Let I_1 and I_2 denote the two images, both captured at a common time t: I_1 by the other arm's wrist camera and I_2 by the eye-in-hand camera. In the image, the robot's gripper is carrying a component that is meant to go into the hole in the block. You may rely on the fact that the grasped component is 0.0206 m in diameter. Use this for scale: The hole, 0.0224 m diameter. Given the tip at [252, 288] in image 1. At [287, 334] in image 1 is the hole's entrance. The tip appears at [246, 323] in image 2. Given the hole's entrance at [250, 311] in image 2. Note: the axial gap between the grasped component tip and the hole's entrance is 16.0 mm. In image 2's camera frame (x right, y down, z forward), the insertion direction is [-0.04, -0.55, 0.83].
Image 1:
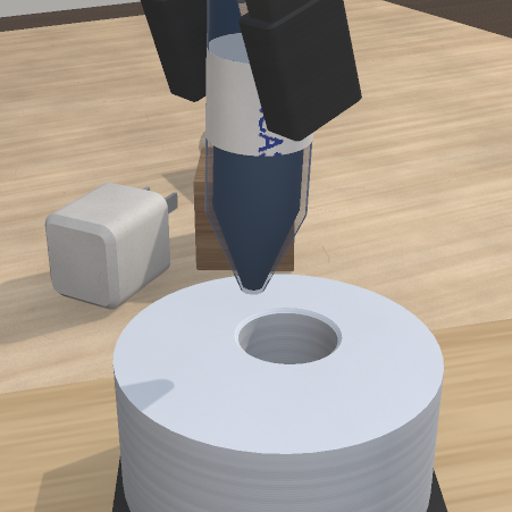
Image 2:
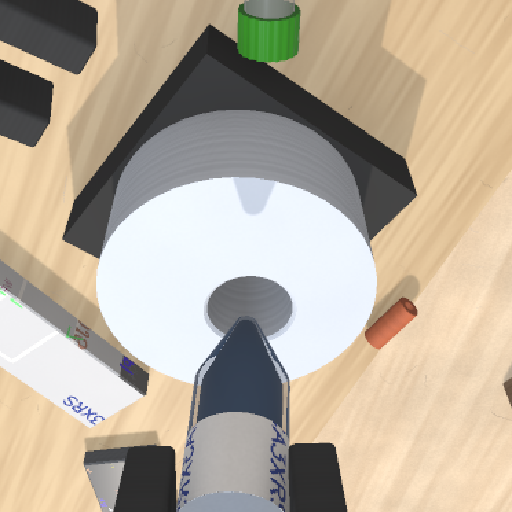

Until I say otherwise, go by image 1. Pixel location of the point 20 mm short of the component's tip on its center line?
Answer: [256, 202]
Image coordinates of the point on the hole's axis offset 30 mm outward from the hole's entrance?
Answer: [289, 212]
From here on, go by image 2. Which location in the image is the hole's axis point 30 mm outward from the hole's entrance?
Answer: [251, 402]
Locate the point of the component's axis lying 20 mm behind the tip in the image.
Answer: [241, 390]
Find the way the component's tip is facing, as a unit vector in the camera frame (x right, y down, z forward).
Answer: [0.02, -0.56, 0.83]
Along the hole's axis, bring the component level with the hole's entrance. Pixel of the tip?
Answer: [246, 279]
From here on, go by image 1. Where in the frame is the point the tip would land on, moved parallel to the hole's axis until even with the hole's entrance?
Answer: [252, 352]
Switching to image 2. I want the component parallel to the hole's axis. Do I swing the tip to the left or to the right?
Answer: left
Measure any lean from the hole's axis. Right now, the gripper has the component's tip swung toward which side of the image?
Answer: Right
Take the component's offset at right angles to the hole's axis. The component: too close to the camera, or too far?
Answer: Too close
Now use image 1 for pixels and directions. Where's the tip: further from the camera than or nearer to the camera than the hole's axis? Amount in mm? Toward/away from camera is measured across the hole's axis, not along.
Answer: 7.8 mm nearer
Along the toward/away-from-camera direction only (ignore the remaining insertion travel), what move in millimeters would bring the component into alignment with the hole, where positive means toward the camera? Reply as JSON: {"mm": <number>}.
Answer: {"mm": -7.8}
